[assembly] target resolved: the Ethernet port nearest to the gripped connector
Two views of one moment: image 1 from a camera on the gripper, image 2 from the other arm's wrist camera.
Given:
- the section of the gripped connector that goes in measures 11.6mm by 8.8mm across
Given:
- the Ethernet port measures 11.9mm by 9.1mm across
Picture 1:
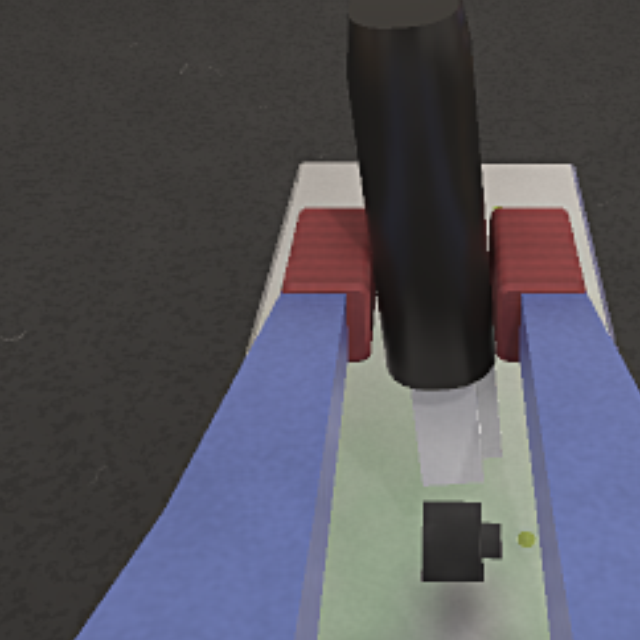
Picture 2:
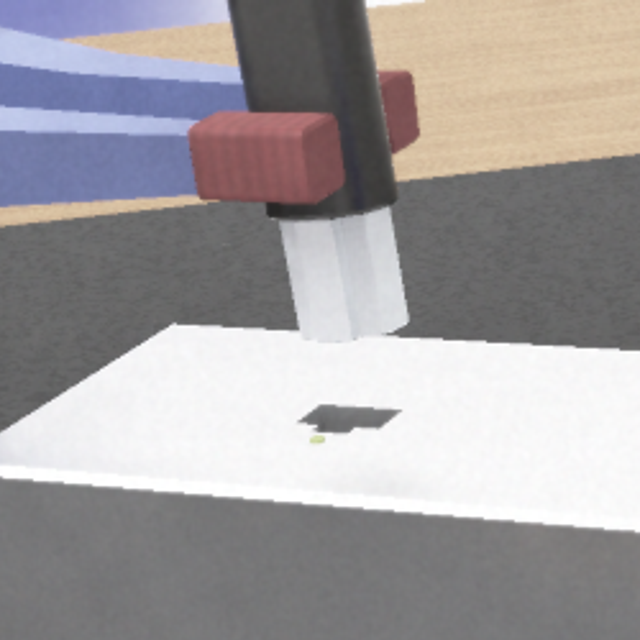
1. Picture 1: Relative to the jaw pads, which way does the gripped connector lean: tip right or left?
right
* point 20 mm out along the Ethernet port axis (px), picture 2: [327, 262]
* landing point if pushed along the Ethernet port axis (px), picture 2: [367, 417]
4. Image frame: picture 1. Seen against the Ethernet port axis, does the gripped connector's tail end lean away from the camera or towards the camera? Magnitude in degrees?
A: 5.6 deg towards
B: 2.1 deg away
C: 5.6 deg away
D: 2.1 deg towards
A
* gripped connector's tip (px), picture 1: [452, 444]
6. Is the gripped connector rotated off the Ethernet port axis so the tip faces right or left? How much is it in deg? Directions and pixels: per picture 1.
right, 4.9 deg
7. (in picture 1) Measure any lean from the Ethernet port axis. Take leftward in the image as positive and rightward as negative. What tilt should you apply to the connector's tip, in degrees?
4.9°
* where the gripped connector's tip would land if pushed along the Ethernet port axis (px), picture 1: [451, 523]
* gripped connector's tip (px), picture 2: [355, 332]
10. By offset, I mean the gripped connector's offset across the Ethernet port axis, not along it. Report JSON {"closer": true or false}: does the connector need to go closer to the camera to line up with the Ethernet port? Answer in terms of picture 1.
{"closer": true}
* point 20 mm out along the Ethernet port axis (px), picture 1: [453, 394]
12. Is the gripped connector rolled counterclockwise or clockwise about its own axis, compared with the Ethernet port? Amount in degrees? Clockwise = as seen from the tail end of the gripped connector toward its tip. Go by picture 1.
counterclockwise, 0.8 deg
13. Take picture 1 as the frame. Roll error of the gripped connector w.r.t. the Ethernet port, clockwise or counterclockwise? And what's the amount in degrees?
counterclockwise, 0.8 deg
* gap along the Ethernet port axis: 11.2 mm
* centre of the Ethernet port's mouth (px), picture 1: [452, 540]
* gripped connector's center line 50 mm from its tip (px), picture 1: [409, 47]
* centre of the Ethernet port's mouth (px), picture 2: [349, 416]
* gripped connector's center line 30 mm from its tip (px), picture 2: [311, 84]
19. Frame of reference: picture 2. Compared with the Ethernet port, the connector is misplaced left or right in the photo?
Right
